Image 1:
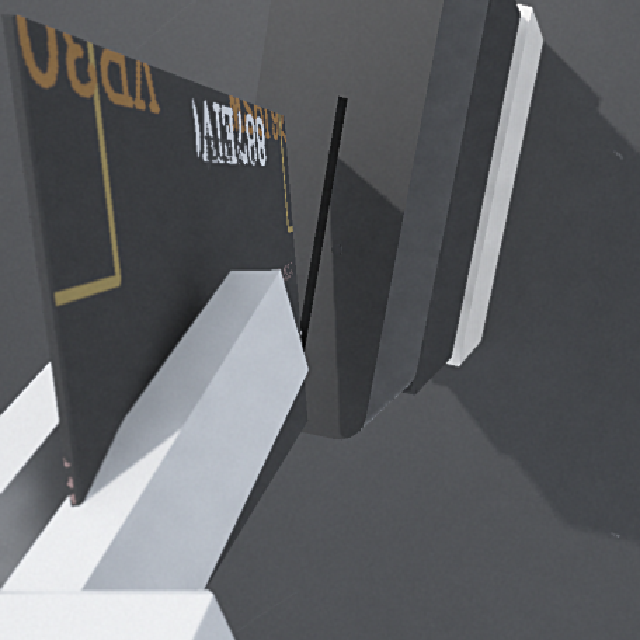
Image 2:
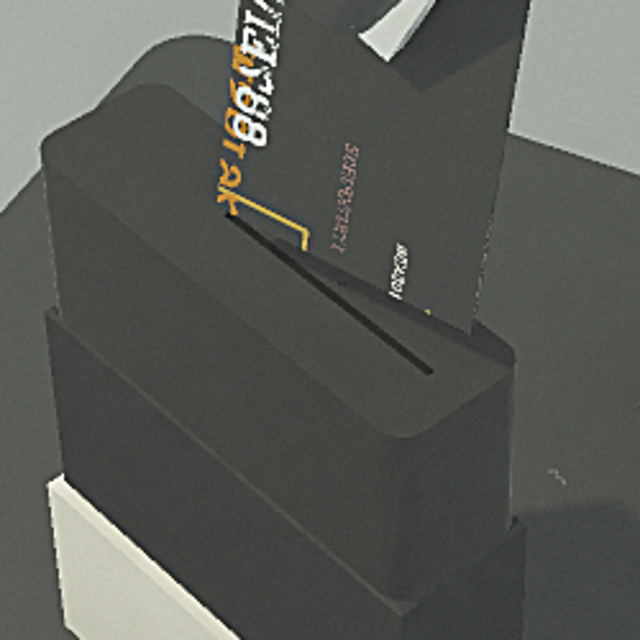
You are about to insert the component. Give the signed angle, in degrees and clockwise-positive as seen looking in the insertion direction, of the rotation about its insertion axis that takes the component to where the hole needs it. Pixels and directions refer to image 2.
+13.3°

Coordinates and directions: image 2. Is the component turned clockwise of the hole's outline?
No.

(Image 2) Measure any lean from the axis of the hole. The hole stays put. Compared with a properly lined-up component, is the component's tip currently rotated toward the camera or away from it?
The tip is rotated 7.3° toward the camera.

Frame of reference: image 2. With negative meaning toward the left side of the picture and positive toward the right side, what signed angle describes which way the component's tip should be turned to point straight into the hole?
+7.5°

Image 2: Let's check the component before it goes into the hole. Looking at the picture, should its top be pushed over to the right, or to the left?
Left

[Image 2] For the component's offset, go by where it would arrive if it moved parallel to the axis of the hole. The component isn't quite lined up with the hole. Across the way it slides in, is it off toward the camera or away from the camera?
toward

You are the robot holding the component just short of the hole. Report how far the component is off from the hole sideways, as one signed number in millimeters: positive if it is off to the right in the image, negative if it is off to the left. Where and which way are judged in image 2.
+2.9 mm

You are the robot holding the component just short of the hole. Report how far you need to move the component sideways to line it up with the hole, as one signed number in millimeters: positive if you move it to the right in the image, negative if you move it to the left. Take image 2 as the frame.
-2.9 mm
